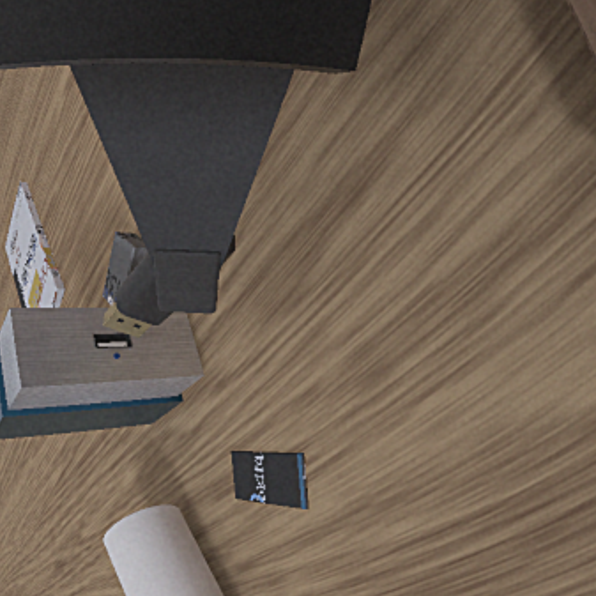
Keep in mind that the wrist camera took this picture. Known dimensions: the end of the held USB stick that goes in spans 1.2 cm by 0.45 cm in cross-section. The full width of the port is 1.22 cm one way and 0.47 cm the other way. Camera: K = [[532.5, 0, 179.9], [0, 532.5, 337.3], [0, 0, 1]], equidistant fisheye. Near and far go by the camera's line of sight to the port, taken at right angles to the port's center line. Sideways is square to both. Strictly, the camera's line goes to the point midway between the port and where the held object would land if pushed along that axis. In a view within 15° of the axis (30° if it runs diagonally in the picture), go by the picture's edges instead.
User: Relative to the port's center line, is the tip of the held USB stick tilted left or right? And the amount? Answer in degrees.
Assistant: left, 1.8 deg
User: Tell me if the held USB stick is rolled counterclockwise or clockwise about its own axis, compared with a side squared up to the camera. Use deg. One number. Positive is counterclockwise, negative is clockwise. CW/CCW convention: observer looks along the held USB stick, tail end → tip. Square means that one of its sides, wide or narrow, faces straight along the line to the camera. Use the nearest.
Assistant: 29.6
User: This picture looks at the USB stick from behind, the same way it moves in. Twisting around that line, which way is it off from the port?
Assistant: Clockwise.
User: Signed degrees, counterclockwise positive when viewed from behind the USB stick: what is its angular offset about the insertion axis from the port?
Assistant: -19.5
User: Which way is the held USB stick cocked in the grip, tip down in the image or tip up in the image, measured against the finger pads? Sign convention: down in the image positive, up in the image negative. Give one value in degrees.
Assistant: 2.6
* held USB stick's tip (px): [121, 325]
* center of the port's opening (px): [113, 340]
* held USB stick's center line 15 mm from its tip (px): [144, 301]
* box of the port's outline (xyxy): [93, 333, 132, 348]
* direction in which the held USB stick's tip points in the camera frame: [-0.50, 0.44, 0.75]
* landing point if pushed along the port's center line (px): [111, 337]
